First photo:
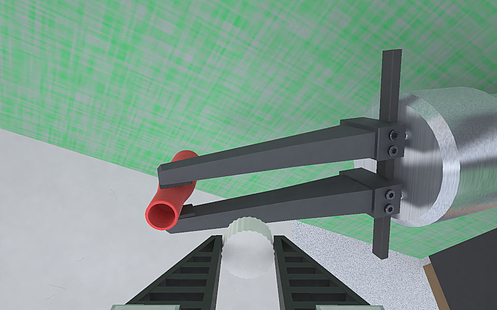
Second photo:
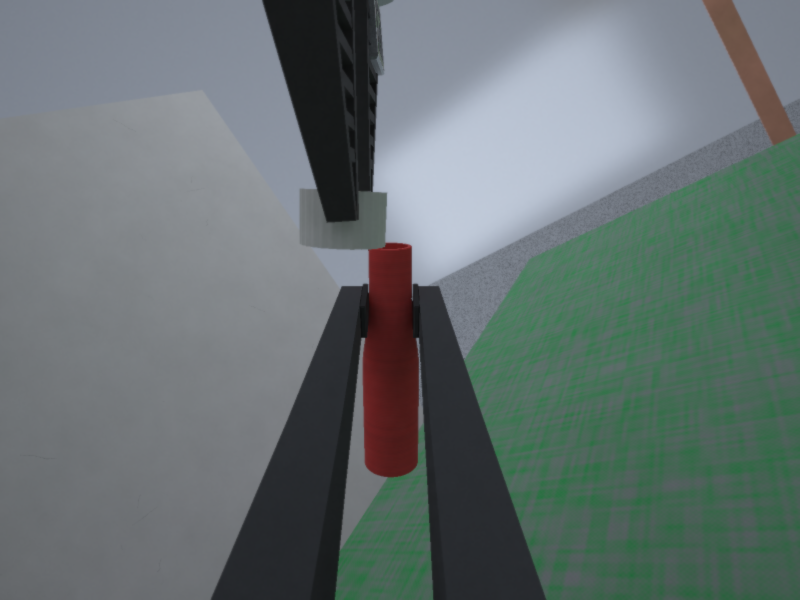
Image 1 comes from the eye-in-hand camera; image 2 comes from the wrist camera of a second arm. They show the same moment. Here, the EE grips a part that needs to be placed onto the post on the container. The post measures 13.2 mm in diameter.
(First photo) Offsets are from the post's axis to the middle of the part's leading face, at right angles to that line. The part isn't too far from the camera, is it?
Yes, it is.

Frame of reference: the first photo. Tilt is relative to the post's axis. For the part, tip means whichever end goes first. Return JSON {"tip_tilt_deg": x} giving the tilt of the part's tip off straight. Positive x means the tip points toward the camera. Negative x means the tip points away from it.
{"tip_tilt_deg": -2}

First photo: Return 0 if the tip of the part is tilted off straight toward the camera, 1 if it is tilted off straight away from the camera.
1

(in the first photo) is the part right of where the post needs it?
yes

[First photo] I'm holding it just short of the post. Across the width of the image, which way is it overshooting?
To the right.

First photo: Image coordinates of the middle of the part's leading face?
[248, 239]

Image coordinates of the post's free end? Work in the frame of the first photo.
[161, 215]

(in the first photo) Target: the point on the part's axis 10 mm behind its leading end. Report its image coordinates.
[248, 252]

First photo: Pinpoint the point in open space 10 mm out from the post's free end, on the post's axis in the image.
[155, 227]

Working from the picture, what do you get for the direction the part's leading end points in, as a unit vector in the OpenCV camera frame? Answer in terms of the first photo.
[0.00, -0.21, 0.98]

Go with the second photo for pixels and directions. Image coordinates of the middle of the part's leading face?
[342, 244]

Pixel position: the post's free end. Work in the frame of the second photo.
[390, 245]

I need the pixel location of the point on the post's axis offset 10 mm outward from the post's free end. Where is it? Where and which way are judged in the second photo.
[389, 212]

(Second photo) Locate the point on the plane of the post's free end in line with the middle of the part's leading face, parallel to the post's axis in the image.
[343, 270]

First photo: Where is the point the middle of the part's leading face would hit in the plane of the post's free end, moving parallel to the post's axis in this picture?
[247, 231]

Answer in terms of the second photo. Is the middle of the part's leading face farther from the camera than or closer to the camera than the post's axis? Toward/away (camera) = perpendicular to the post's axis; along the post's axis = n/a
closer

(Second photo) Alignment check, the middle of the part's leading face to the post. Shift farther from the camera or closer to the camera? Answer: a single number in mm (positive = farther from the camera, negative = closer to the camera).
33.4
